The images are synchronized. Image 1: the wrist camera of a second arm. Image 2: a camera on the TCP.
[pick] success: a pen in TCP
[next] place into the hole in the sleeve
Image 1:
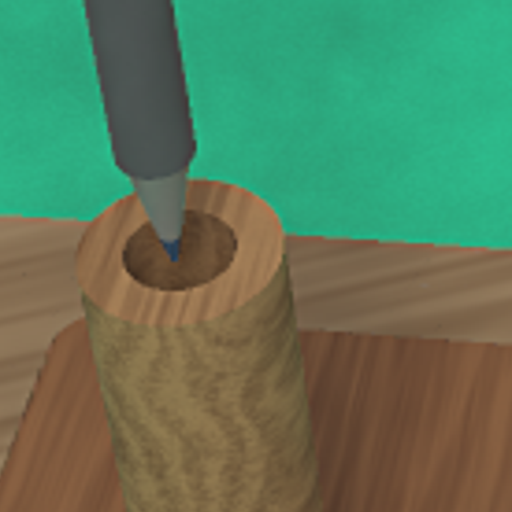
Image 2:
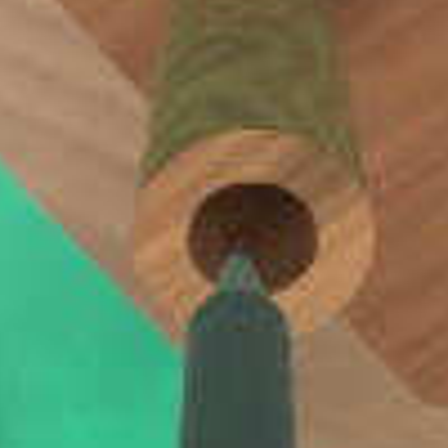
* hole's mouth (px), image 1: [179, 250]
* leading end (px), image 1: [174, 259]
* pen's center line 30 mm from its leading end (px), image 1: [131, 20]
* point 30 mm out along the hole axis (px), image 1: [137, 12]
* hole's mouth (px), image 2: [253, 239]
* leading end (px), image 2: [238, 248]
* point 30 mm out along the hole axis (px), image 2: [255, 445]
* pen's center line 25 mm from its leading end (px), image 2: [237, 413]
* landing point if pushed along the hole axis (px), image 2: [238, 247]
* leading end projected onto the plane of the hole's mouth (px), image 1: [174, 260]
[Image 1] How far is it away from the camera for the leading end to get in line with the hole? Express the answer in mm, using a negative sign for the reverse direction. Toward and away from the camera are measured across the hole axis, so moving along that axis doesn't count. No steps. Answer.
1.3
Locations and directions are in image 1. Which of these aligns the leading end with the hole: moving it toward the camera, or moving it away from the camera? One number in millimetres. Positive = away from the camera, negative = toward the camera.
1.3
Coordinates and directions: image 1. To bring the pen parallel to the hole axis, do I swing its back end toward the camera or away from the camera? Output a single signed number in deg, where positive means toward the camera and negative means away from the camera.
0
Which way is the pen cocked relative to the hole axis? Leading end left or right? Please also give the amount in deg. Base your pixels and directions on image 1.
0°
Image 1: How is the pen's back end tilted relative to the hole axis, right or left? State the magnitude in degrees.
0°
